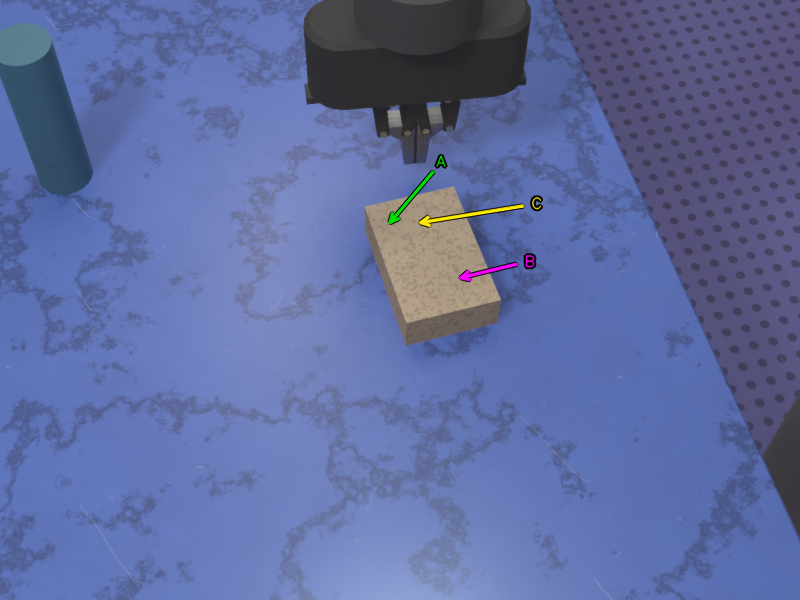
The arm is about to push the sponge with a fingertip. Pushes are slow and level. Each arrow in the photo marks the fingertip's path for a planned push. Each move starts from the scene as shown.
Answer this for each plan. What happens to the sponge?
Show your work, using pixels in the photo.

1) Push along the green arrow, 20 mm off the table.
Center of mass: [430, 264]
Path: [432, 172] to [390, 222]
Looking along the push, its line passes 36 mm right of the center of mass.
Pushing on the right turns it counterclockwise.
Answer: It slides, and turns counterclockwise by about 15° (seen from above).

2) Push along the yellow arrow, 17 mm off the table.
Center of mass: [430, 264]
Path: [522, 206] to [420, 222]
Looking along the push, its line passes 29 mm right of the center of mass.
Pushing on the right turns it counterclockwise.
Answer: It slides, and turns counterclockwise by about 35° (seen from above).
